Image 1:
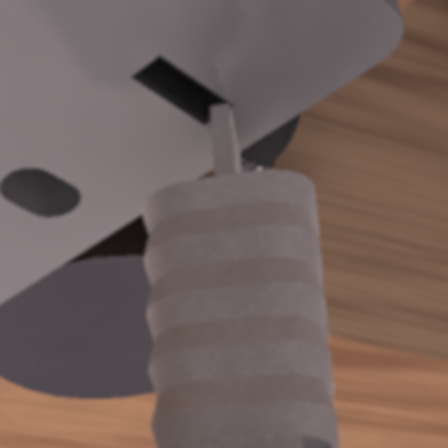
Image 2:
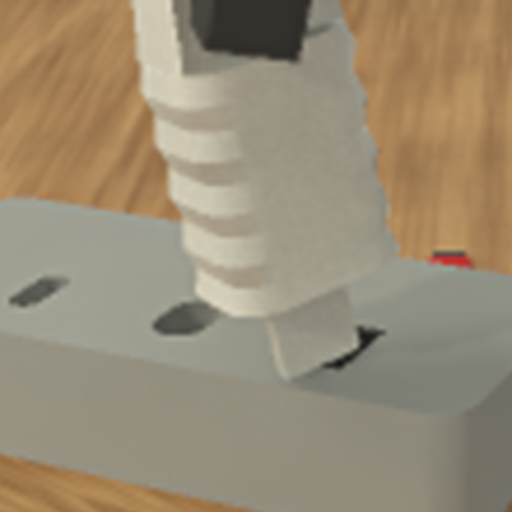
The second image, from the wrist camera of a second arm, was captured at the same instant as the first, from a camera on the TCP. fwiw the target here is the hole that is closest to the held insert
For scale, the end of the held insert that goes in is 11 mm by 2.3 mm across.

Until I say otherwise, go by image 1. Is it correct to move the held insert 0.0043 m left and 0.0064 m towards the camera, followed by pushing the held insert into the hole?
No. Tilt the held insert's rear end 4° right and 10° towards the camera, pivoting on its tip. Roll it 31° counterclockwise, as seen from its rear end. Then make that move, and push it straight in.

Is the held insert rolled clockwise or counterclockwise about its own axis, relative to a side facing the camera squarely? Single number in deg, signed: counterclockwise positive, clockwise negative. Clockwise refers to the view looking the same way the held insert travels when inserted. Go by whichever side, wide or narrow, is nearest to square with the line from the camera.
4
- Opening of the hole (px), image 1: (182, 91)
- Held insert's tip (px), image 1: (225, 127)
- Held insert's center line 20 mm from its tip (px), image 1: (235, 278)
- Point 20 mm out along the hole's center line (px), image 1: (200, 228)
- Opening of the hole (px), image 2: (348, 347)
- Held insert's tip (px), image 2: (320, 361)
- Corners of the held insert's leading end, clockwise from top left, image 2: (281, 375), (349, 343), (358, 348), (289, 380)
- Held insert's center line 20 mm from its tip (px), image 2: (284, 216)
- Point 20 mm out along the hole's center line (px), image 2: (343, 201)
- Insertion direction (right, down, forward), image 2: [0.03, 0.85, 0.52]
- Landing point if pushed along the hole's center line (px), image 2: (320, 370)
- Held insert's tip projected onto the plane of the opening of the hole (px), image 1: (224, 119)
